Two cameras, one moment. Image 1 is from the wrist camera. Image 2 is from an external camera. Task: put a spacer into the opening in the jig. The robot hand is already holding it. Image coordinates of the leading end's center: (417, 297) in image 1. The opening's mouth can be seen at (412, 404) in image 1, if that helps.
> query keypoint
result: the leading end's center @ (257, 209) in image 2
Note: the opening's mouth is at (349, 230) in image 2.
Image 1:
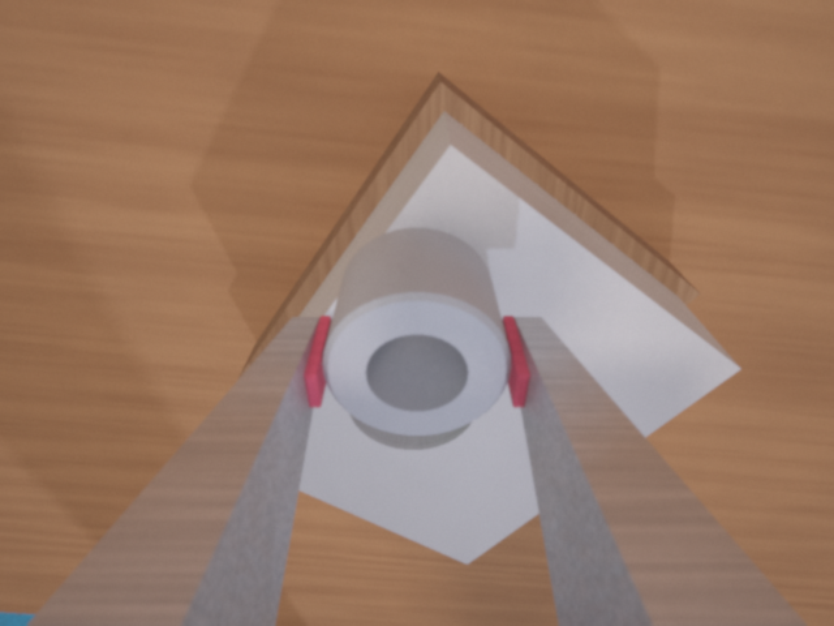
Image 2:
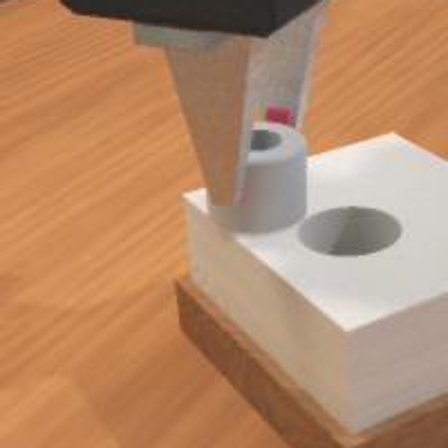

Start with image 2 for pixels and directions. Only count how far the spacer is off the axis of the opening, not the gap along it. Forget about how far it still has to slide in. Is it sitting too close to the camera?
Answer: No

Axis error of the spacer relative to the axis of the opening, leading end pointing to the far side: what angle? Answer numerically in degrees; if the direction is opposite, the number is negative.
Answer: 0

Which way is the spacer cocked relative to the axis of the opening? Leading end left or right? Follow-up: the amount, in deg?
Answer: Left, 2 degrees

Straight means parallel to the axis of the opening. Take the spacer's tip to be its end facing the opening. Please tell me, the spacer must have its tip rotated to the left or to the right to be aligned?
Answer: To the right.
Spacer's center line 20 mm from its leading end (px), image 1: (417, 363)
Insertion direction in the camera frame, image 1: [0.01, -0.54, 0.84]
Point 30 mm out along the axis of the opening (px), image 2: (345, 135)
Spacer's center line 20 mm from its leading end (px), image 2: (255, 149)
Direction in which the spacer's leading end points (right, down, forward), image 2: [0.00, 0.92, 0.39]
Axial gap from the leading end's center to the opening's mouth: 1.7 mm
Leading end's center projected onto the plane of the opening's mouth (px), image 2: (257, 214)
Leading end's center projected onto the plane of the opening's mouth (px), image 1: (417, 293)

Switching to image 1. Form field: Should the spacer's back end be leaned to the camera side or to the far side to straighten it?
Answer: The back end should be leaned 2° to the camera side.
